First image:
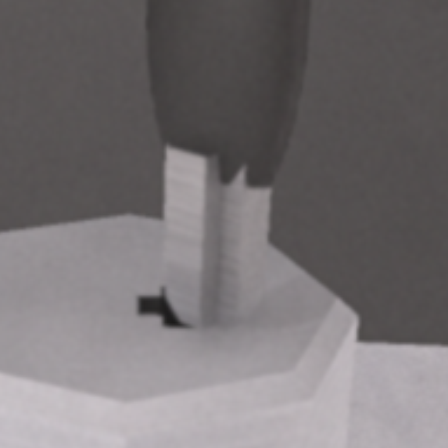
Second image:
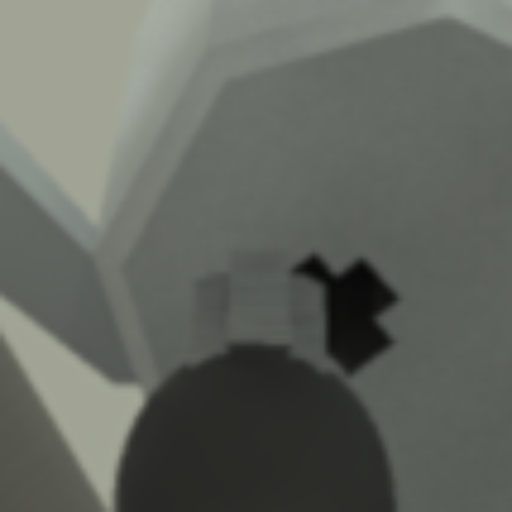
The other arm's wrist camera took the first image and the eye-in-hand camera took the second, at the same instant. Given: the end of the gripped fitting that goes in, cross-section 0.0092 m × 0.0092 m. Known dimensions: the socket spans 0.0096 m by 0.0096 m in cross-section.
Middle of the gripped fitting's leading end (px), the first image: (211, 316)
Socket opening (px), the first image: (183, 306)
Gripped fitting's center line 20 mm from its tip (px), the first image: (219, 120)
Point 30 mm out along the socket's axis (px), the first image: (193, 19)
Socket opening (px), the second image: (332, 315)
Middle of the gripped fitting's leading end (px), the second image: (258, 290)
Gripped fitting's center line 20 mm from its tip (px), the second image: (256, 420)
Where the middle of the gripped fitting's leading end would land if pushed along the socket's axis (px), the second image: (258, 280)
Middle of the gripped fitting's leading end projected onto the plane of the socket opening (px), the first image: (210, 332)
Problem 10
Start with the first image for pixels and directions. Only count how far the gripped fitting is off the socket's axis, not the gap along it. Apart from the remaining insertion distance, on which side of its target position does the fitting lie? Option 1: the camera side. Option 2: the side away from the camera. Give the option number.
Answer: 1
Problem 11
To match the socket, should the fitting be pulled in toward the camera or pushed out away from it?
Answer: Pushed out
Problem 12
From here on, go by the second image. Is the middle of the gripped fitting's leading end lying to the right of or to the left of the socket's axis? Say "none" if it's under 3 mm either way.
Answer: Left
